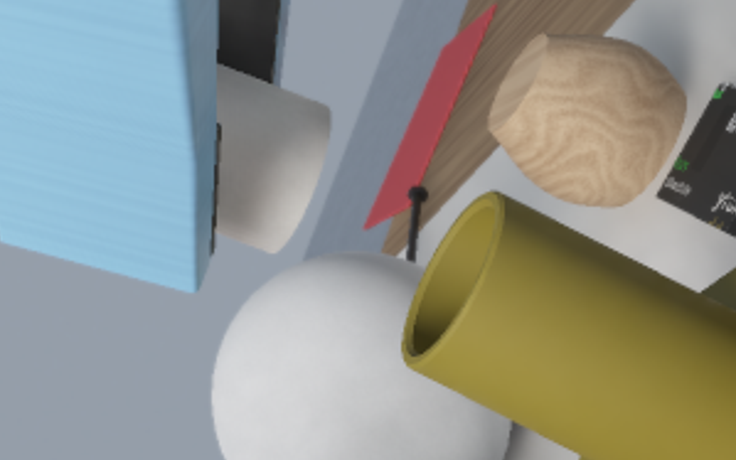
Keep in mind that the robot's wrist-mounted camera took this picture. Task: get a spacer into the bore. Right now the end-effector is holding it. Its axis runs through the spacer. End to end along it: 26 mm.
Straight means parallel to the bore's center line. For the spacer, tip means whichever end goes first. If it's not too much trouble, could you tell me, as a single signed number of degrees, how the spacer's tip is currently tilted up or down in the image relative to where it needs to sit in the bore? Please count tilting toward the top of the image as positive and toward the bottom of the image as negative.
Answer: +6°

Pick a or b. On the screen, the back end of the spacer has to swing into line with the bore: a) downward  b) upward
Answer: b

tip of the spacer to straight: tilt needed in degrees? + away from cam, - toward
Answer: -6°

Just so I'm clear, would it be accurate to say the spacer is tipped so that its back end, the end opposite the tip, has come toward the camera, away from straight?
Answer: Yes

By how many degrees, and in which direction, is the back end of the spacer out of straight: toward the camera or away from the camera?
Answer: 6°, toward the camera

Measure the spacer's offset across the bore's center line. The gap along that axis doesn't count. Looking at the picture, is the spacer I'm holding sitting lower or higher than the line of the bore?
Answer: higher

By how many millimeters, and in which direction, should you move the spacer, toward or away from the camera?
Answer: 2.8 mm toward the camera
